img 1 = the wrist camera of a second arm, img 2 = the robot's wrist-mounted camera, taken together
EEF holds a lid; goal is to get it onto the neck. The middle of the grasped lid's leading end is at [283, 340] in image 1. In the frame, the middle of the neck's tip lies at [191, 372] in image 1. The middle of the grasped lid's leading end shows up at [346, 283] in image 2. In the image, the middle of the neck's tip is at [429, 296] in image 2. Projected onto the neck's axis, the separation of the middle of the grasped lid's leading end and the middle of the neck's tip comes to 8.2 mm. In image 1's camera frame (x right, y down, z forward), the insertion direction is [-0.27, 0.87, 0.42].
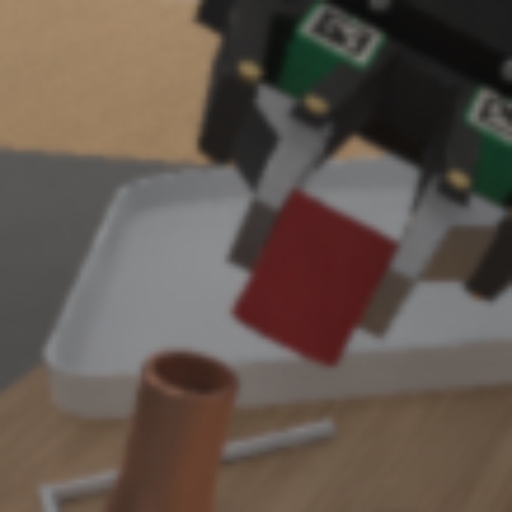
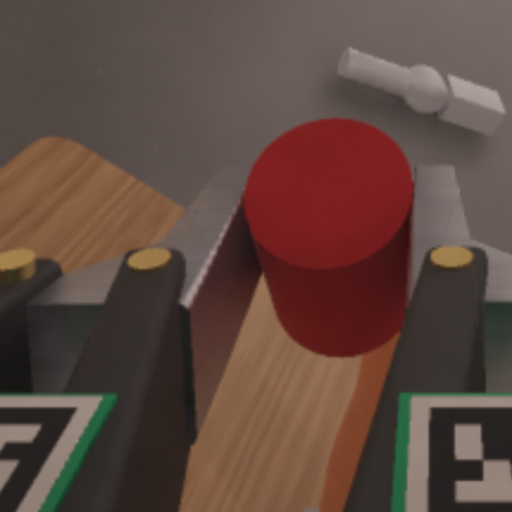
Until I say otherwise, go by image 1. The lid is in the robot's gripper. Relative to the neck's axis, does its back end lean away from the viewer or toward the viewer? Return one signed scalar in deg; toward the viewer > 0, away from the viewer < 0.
-19
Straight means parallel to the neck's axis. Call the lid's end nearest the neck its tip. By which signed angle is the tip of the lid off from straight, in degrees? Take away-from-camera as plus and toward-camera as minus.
-19°
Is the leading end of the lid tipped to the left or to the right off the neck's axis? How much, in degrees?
13° left
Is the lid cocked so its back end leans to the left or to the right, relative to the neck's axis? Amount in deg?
13° right
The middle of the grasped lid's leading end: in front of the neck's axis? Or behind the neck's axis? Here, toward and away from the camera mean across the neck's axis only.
Behind
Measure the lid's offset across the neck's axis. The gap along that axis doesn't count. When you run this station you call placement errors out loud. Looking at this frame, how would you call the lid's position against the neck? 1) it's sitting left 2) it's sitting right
2
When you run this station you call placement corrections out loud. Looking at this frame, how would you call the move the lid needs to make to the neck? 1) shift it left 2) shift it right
1
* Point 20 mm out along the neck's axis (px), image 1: [213, 278]
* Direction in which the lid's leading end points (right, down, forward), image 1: [-0.46, 0.89, 0.06]
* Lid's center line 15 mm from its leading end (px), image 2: [336, 233]
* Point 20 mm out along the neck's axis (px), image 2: [449, 200]
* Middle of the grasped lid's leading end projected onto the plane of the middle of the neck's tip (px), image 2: [339, 323]
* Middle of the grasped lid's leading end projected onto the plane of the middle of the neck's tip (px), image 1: [274, 377]
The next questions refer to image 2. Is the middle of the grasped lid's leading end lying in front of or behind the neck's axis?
In front
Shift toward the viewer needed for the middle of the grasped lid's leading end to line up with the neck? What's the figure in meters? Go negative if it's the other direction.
-0.009
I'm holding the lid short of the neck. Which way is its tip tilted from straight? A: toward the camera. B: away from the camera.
B
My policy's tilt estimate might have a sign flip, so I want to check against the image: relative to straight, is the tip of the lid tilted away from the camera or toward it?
The tip is tilted away from the camera.
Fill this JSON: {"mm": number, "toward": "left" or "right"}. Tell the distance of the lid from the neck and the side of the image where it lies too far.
{"mm": 13, "toward": "left"}
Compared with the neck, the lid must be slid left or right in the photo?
Right
